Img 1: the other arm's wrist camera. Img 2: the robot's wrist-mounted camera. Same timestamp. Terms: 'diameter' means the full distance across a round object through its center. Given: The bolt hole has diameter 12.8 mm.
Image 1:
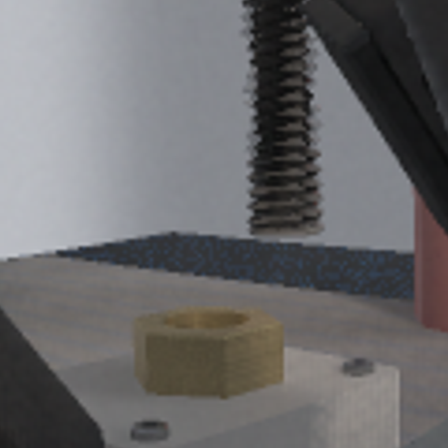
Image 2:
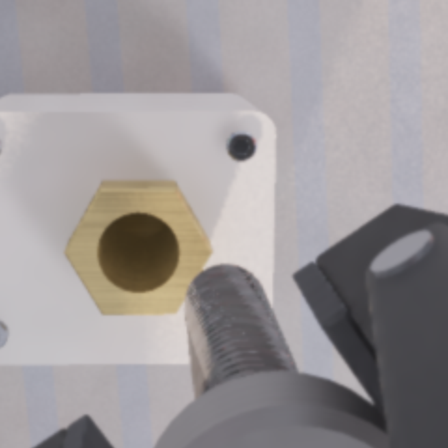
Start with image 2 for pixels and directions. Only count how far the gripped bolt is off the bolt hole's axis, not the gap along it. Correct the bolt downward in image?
No
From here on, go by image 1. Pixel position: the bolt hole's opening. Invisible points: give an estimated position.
(206, 319)
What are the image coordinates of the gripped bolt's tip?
(286, 232)
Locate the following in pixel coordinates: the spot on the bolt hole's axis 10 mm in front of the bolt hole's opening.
(204, 253)
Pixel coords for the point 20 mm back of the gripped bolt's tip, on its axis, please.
(282, 99)
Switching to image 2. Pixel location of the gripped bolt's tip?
(224, 301)
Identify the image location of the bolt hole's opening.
(138, 253)
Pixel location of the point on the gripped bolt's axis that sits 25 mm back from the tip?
(238, 354)
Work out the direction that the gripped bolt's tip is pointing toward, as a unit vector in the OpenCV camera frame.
[-0.02, -0.22, 0.97]
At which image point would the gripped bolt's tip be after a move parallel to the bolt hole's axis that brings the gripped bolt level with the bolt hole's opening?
(219, 282)
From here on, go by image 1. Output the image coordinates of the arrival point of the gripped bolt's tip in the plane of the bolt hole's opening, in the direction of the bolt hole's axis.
(287, 309)
